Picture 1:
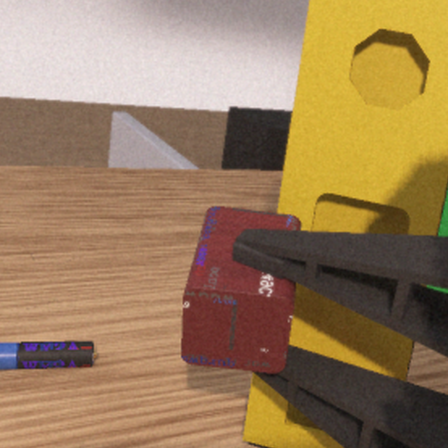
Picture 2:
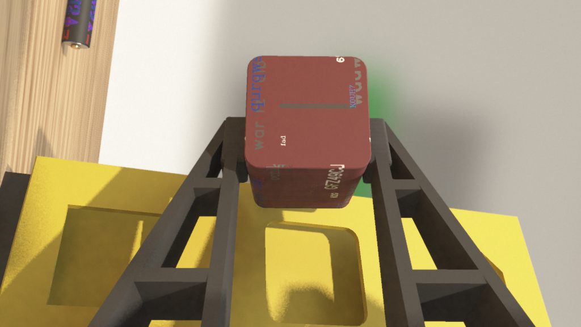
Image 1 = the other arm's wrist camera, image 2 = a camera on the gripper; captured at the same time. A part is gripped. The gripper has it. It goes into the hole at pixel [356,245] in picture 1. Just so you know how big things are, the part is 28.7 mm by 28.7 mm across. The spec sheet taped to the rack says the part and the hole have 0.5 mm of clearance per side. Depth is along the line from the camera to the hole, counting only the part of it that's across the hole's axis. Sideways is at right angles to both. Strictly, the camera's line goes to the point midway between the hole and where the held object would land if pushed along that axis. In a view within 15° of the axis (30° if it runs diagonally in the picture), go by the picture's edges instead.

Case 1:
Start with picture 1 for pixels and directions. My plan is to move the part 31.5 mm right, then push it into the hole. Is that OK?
No. Swing the part's back end 10° left and 20° up in the image, pivoting on its leading end. Then make that move, and slide it straight in.
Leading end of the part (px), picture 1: (251, 247)
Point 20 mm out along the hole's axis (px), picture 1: (344, 266)
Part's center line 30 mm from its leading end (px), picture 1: (239, 314)
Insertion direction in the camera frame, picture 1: [0.17, -0.24, 0.95]
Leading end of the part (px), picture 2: (301, 162)
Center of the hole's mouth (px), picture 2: (315, 271)
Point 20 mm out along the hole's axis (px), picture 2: (344, 244)
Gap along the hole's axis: 8.0 mm
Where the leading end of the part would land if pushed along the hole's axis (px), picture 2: (293, 175)
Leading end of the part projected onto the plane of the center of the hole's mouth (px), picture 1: (258, 240)
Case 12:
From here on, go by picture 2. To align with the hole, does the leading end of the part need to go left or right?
Right
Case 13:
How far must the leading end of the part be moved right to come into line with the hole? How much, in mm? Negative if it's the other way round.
23.3
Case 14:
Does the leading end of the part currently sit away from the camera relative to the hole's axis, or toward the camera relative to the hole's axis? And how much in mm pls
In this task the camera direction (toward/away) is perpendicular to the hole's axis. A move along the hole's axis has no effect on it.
Away, 21.2 mm
